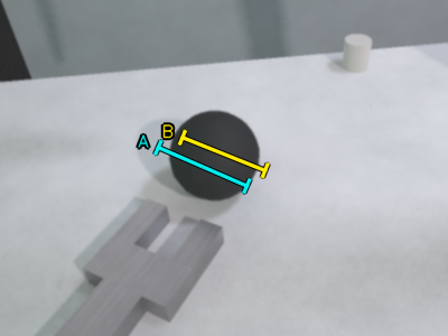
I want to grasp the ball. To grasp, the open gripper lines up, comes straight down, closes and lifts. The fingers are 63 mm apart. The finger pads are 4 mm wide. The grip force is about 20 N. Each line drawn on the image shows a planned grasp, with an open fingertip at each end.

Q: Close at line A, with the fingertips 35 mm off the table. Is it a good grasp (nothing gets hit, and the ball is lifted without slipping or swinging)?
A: No.
